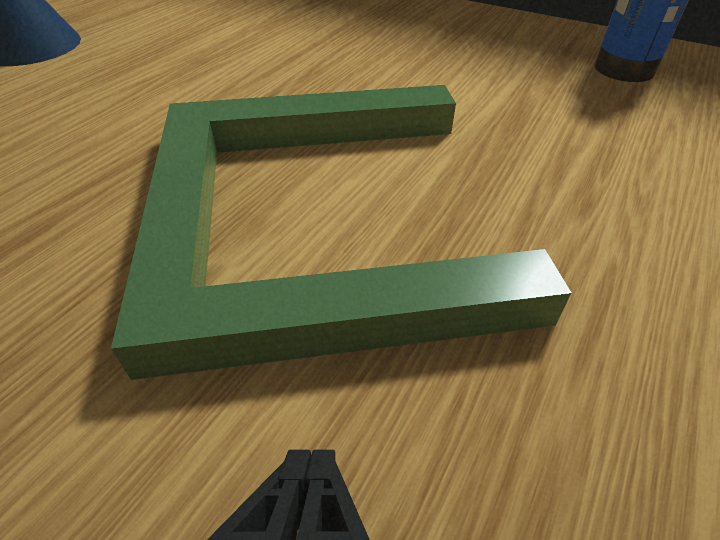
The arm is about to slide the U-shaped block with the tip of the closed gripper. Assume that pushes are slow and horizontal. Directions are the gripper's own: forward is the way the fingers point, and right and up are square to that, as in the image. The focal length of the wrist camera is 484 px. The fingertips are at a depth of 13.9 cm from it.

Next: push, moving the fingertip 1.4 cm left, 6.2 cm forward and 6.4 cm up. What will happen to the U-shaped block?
It slides along with almost no turn.
